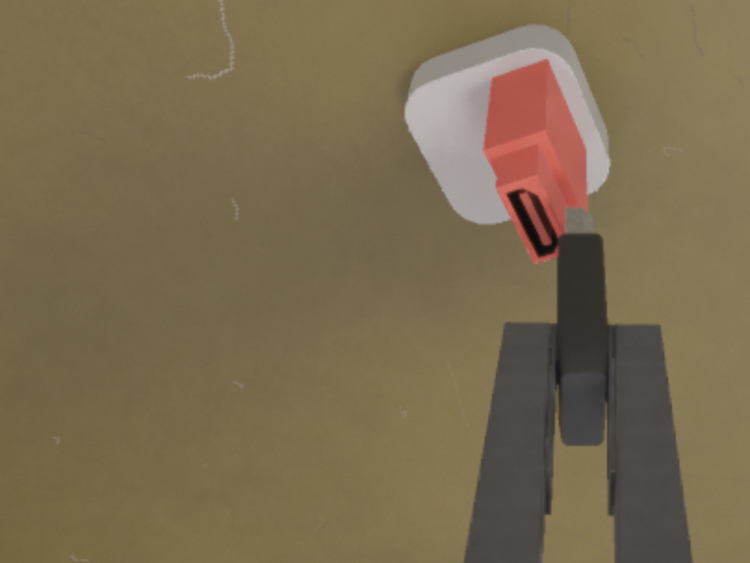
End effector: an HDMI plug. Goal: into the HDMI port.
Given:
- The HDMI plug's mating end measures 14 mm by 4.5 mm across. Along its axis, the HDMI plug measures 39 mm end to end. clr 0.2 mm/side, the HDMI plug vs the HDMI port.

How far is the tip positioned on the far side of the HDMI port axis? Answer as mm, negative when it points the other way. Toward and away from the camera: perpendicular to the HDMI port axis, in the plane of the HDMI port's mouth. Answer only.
2.4
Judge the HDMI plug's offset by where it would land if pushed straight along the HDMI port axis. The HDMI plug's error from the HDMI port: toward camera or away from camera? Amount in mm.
Away from camera, 2.4 mm.
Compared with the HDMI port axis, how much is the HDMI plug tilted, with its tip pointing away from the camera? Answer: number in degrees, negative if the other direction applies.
0
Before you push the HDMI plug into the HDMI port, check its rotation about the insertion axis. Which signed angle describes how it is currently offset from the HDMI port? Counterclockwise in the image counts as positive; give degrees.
-21°
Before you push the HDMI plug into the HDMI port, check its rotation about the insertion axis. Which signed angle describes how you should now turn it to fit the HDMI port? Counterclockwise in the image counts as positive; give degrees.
+21°
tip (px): [579, 240]
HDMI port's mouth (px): [535, 222]
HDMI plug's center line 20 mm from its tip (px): [580, 319]
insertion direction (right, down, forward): [-0.02, -0.65, 0.76]
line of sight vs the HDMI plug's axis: 37°
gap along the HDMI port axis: 1.7 mm
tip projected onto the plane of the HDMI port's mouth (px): [578, 234]
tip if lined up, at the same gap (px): [535, 228]
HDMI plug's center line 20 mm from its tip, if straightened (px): [579, 319]
